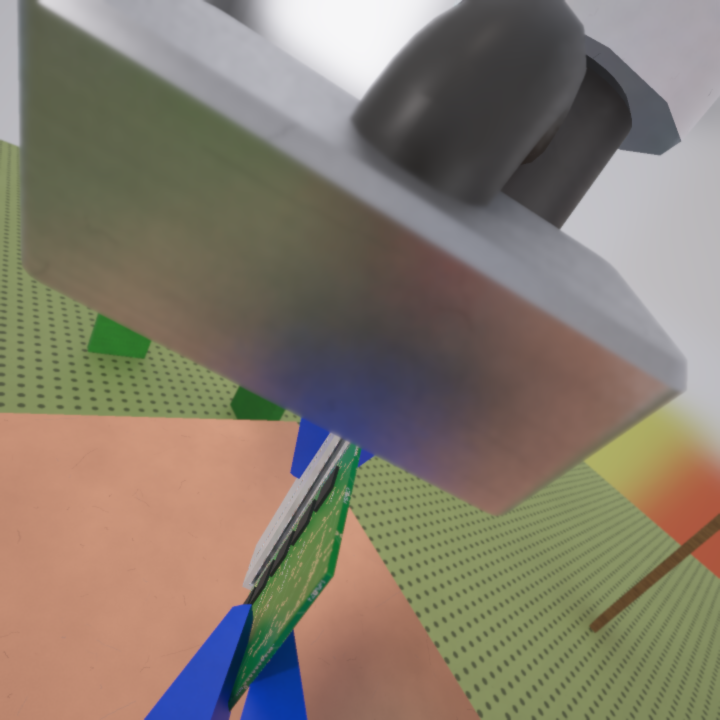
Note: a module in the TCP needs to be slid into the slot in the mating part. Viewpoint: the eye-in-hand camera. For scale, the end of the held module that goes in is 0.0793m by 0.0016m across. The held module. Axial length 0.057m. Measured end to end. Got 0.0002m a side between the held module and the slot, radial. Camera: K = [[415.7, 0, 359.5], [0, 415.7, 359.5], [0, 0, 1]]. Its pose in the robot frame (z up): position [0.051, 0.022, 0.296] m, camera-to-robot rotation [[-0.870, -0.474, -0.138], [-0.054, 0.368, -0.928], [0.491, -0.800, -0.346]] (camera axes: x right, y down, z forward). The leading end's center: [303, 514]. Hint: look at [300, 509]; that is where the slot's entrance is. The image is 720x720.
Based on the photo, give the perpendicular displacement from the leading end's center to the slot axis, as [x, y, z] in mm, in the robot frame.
[0.1, 0.5, -5.2]

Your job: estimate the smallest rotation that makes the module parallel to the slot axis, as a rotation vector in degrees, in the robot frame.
[4, 0, 5]

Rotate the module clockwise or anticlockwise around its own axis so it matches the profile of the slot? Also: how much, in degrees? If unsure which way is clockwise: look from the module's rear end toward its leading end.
1° anticlockwise

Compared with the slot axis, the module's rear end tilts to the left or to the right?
Left

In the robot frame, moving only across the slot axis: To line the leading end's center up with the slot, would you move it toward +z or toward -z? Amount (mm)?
5.2 mm -z

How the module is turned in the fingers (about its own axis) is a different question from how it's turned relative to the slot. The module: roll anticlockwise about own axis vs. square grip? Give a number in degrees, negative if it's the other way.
-31

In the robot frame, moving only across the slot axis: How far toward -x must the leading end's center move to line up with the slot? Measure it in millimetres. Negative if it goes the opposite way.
-0.1

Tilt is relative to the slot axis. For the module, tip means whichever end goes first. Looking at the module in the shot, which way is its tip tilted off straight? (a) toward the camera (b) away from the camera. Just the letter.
a

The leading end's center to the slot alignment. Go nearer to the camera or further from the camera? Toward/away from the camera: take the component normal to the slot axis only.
Further

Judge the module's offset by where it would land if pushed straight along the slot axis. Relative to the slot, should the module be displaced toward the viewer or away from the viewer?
Away from the viewer

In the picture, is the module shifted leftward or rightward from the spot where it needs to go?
It's shifted rightward.
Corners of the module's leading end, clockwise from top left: [358, 428], [363, 431], [257, 586], [254, 584]
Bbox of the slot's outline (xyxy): [252, 423, 355, 584]
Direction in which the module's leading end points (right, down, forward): [0.11, -0.30, 0.95]
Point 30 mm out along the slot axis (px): [285, 574]
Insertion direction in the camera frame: [0.01, -0.29, 0.96]
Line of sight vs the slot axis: 38°
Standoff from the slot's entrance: 8.6 mm
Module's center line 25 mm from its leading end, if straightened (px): [291, 572]
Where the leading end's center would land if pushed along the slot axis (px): [307, 498]
